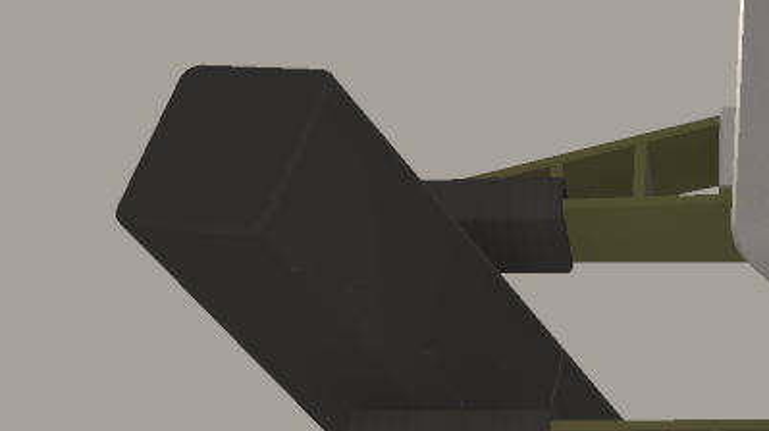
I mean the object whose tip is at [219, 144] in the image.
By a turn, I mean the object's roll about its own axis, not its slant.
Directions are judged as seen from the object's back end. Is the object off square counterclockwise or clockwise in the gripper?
counterclockwise

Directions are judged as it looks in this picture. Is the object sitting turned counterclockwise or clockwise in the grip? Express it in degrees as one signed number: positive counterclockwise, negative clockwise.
-18.3
